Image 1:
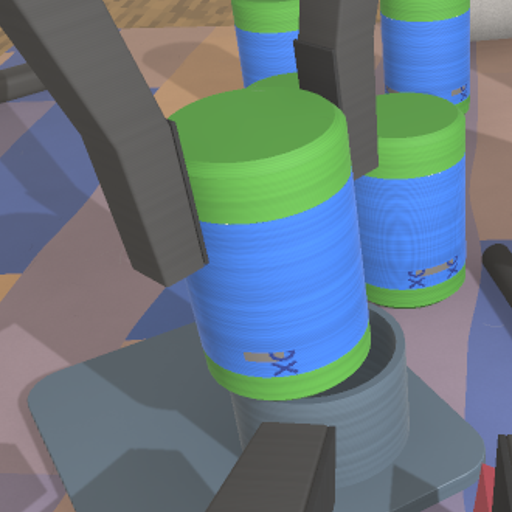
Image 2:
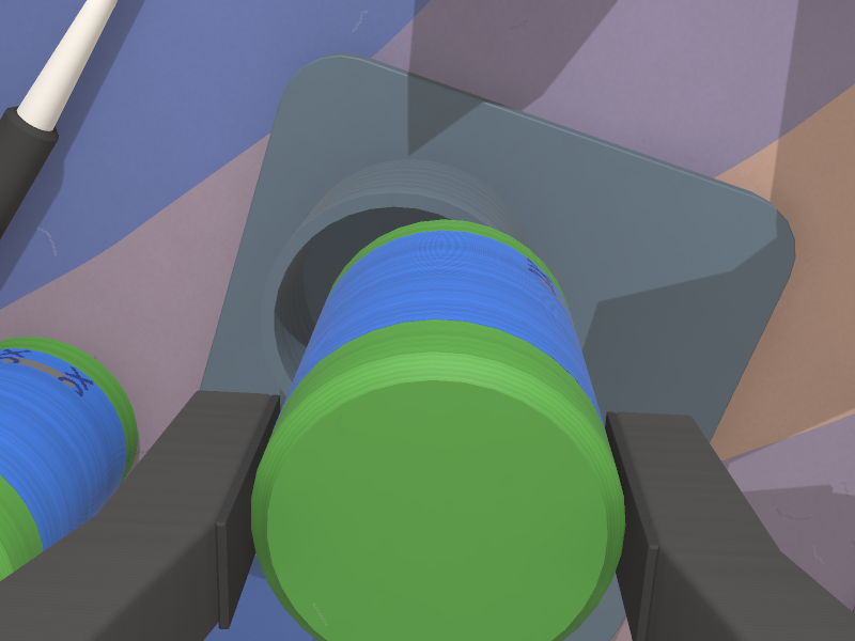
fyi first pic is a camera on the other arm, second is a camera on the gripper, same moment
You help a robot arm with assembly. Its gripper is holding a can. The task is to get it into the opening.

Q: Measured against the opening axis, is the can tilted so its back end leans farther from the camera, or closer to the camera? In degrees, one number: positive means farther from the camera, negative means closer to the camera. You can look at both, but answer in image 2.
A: -1
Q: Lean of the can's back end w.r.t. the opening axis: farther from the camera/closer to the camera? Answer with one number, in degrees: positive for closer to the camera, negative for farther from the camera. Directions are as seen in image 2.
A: 1
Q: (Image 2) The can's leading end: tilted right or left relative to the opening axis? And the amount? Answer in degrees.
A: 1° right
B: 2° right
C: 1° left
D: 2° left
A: D
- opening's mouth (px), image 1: (314, 345)
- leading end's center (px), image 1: (290, 352)
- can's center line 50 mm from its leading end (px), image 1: (252, 149)
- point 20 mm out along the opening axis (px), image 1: (305, 272)
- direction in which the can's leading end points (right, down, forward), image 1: [0.07, 0.77, 0.63]
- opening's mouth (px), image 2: (398, 330)
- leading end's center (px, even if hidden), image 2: (446, 338)
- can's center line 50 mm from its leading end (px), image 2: (437, 508)
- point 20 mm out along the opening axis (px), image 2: (383, 381)
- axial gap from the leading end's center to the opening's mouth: 2.5 mm
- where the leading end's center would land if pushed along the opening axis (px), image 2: (447, 332)
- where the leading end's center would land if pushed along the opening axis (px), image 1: (291, 361)
